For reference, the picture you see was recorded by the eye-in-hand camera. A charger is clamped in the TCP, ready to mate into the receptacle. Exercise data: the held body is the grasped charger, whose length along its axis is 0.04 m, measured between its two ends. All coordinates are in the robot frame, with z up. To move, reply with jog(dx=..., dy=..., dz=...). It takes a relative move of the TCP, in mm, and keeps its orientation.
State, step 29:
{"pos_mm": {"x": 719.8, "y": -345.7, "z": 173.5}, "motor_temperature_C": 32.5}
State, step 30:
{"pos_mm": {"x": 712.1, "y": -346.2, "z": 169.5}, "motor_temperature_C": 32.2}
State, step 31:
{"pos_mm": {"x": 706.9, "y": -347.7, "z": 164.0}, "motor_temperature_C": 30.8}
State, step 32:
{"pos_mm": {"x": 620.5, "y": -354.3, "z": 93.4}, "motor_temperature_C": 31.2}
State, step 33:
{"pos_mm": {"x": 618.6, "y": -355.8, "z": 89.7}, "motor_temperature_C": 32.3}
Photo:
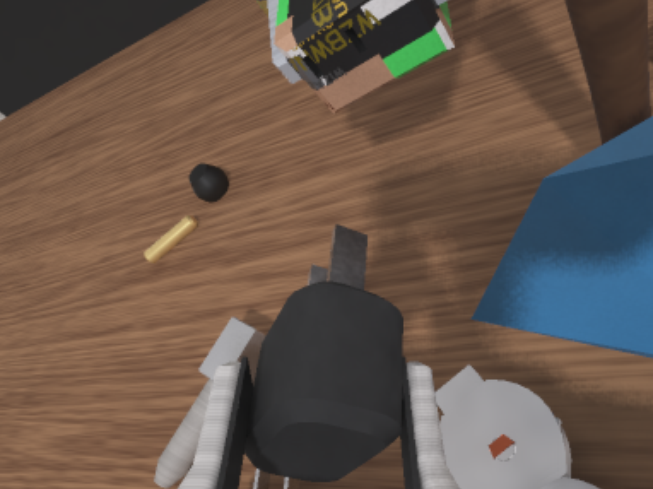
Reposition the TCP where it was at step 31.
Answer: jog(dx=88.3, dy=8.1, dz=74.3)
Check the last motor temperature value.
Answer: 32.3 C
